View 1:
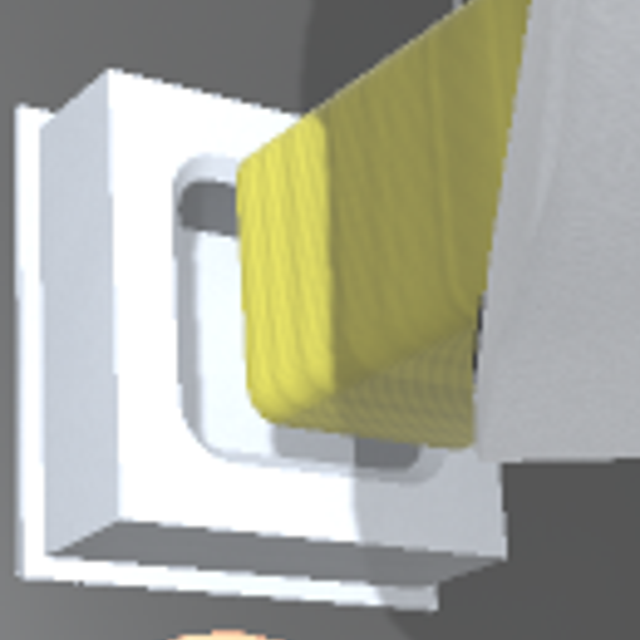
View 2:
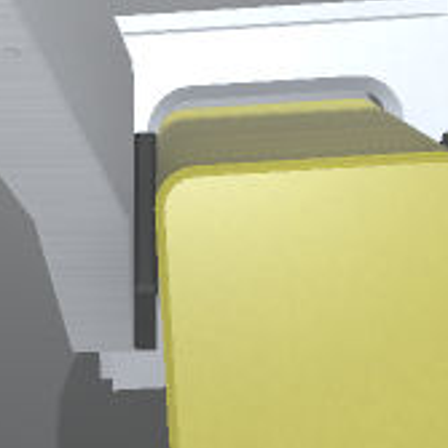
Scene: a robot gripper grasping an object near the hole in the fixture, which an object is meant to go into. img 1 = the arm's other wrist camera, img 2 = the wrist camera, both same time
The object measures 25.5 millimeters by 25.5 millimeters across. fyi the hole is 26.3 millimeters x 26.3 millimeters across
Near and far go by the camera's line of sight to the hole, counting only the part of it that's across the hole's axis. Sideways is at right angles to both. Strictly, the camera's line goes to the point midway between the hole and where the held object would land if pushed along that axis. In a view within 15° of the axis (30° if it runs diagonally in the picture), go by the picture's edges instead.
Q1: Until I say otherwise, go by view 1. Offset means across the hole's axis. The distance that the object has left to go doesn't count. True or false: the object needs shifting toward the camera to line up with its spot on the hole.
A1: False
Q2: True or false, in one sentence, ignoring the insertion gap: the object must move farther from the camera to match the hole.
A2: True, it must move farther from the camera.
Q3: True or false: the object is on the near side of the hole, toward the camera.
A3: True
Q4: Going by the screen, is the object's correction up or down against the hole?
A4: The correction is up on the screen.
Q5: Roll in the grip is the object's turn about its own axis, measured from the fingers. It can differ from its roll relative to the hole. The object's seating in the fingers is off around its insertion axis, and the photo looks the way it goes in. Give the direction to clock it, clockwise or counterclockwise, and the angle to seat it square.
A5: clockwise, 4°
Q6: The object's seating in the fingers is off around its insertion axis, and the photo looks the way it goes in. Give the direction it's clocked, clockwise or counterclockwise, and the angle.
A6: counterclockwise, 4°
